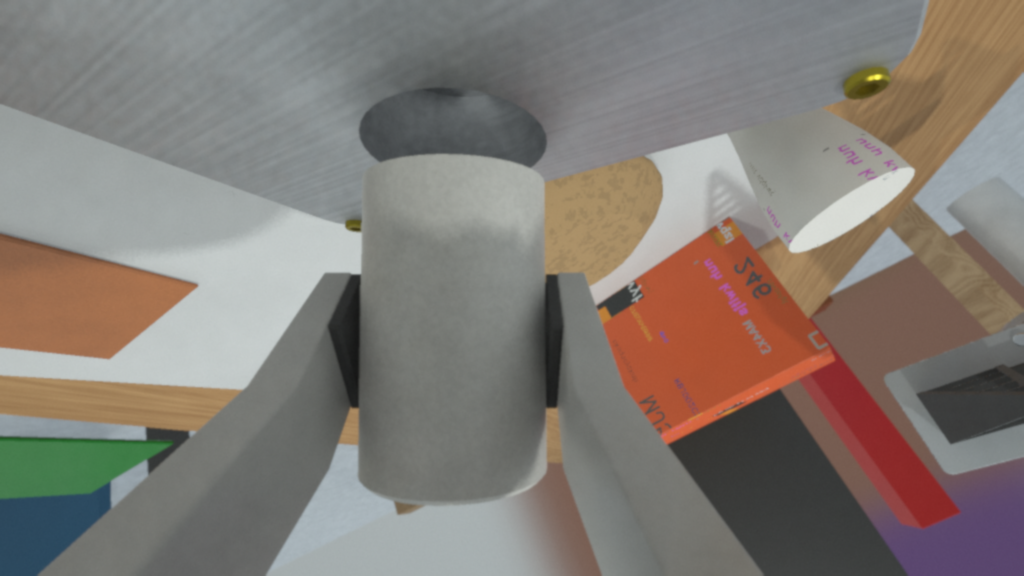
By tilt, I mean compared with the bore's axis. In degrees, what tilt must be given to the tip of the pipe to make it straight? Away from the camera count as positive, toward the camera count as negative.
+9°
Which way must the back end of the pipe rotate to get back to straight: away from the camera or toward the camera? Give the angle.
Toward the camera, 9°
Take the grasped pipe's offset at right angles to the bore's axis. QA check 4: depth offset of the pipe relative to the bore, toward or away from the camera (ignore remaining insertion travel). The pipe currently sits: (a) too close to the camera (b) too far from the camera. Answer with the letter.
b
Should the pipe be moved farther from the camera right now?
No
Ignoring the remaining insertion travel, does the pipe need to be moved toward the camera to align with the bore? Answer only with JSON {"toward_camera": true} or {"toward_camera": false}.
{"toward_camera": true}
